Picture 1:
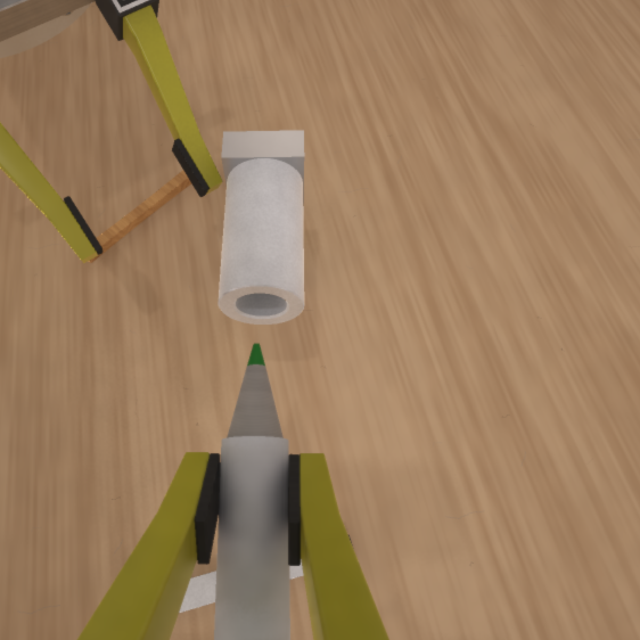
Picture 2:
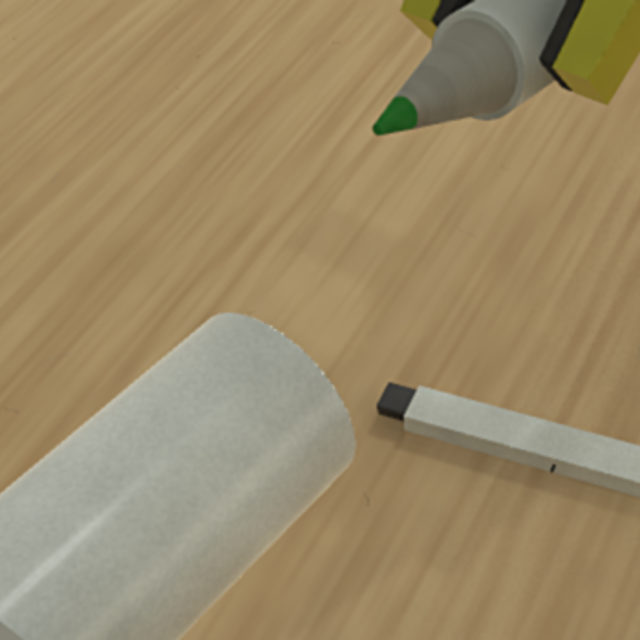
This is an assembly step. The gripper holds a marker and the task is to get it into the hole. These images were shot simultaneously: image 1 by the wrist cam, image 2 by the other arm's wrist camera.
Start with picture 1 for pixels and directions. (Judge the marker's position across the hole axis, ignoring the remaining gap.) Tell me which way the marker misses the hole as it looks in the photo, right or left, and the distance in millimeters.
Left, 1.0 millimeters
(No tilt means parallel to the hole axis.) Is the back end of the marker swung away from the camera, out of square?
Yes
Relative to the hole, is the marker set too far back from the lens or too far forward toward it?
Too far forward toward the lens, 27.9 mm.
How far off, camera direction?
27.9 mm too close to the camera.
